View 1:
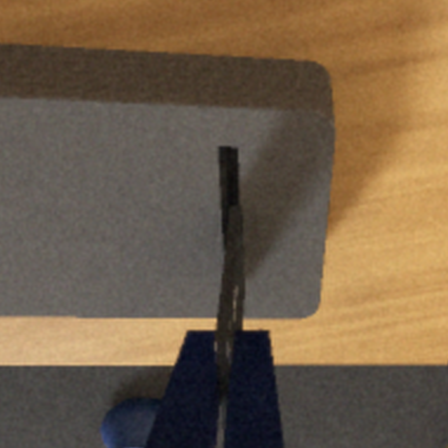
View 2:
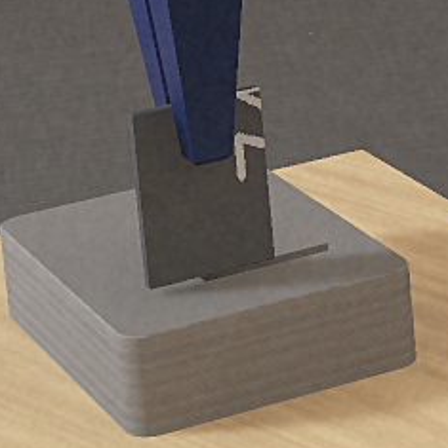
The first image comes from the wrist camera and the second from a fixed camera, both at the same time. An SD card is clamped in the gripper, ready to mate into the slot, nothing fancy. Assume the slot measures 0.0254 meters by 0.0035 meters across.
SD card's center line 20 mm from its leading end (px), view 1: (230, 329)
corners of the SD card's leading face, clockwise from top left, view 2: (145, 286), (270, 255), (275, 258), (149, 290)
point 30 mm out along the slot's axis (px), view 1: (215, 328)
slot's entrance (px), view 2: (267, 262)
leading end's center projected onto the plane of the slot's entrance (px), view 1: (238, 246)
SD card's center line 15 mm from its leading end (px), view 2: (203, 192)
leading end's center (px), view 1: (238, 250)
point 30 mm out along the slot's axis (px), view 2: (252, 102)
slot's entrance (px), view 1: (230, 202)
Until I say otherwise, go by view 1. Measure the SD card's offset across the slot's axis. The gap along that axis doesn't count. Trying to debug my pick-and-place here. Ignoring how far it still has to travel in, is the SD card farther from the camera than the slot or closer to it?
Farther
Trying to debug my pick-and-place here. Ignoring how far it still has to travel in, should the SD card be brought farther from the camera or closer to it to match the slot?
Closer
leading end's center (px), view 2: (210, 272)
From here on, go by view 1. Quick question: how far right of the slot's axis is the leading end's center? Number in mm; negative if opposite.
+2.5
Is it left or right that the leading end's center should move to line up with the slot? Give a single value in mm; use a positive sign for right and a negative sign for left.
-2.5
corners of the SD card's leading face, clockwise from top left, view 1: (230, 204), (241, 204), (245, 291), (235, 291)
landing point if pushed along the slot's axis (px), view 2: (211, 279)
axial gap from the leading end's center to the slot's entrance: 1.2 mm
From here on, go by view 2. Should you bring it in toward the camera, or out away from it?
Out away from it
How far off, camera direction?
5.3 mm too close to the camera.
